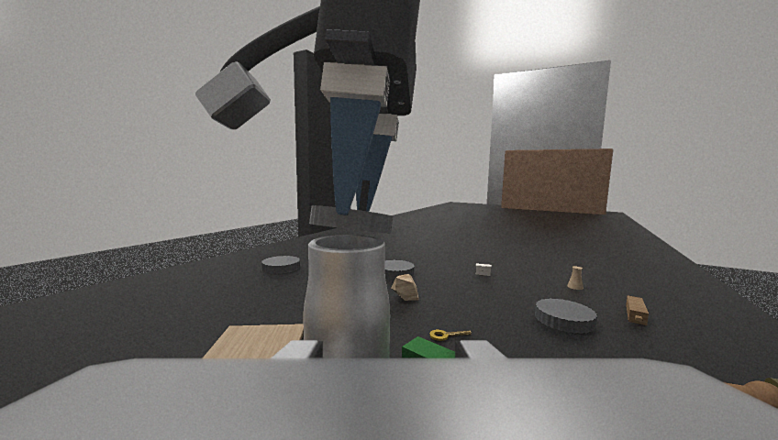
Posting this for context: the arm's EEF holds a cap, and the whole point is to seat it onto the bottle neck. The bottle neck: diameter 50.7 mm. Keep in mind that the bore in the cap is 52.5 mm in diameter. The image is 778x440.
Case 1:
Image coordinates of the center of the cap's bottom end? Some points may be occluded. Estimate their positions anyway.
[350, 228]

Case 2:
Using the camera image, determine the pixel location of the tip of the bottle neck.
[347, 241]

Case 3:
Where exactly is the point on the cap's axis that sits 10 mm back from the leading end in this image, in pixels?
[352, 214]

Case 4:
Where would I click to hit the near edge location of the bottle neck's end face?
[347, 250]

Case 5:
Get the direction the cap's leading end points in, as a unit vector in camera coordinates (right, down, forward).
[-0.12, 0.99, -0.03]

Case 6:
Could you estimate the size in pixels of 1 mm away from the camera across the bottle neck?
0.3

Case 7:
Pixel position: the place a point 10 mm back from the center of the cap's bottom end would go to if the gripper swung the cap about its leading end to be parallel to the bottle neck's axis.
[350, 214]

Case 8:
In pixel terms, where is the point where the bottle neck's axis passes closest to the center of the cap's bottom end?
[347, 231]

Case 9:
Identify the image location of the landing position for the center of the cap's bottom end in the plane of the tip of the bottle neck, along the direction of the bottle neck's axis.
[350, 238]

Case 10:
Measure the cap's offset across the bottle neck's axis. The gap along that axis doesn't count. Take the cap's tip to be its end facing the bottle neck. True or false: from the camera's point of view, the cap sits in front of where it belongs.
False

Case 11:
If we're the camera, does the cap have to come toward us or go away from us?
toward us

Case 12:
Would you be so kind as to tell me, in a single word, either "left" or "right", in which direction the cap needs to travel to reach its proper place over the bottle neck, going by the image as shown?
left

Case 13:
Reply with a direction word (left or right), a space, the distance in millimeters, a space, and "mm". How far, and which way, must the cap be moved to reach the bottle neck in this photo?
left 2.3 mm

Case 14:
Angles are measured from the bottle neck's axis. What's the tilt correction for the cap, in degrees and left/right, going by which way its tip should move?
7.4° right

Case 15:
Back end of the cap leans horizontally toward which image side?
Right

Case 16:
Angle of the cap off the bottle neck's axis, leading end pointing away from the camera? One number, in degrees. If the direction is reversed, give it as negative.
-9.5

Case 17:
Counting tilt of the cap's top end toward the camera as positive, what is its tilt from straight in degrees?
-9.5°
